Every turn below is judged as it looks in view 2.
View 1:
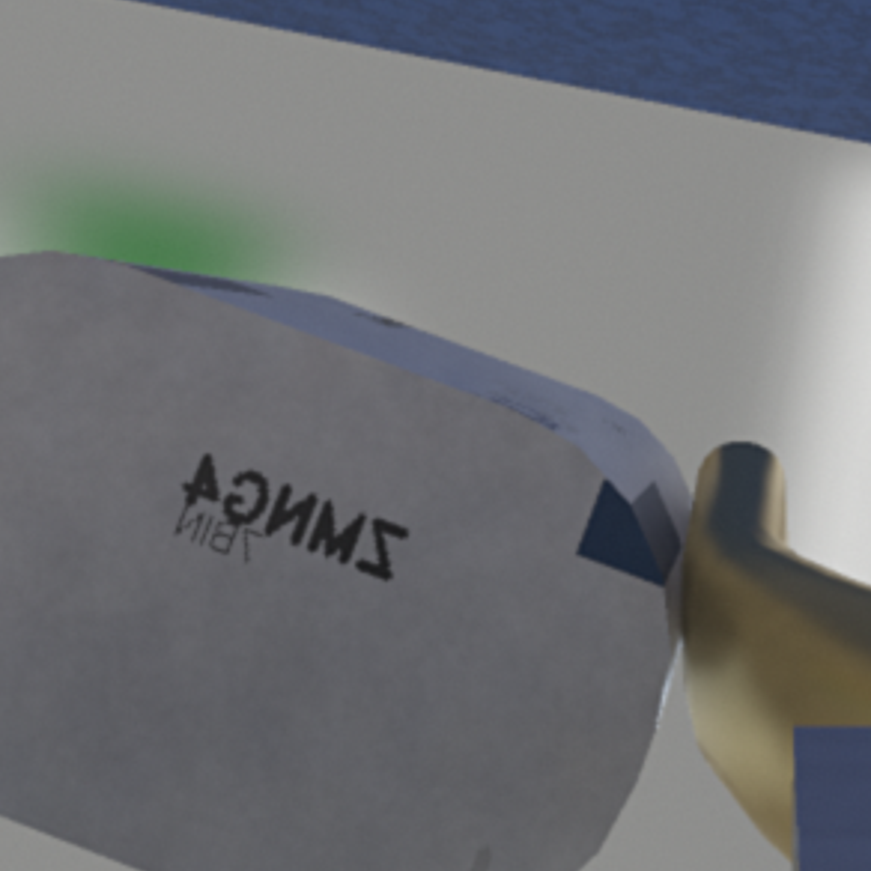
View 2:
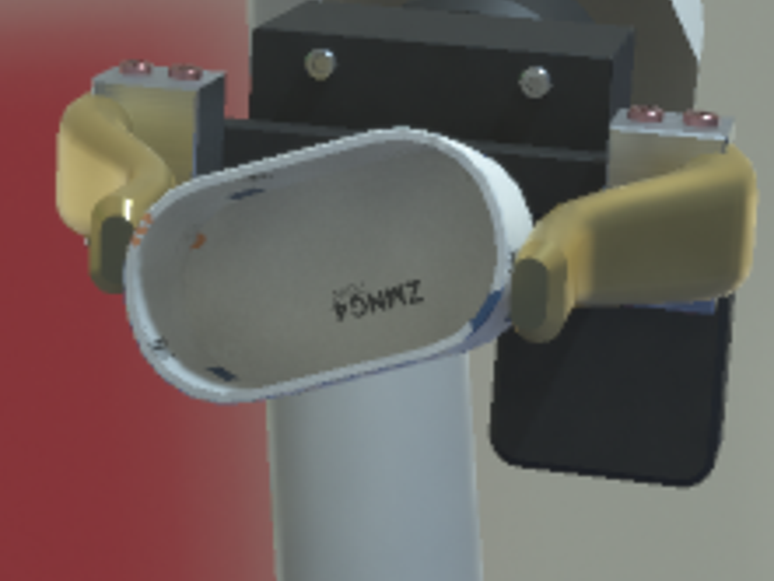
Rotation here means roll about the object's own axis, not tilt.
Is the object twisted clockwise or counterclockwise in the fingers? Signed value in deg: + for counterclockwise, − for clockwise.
20
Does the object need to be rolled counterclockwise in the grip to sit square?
No
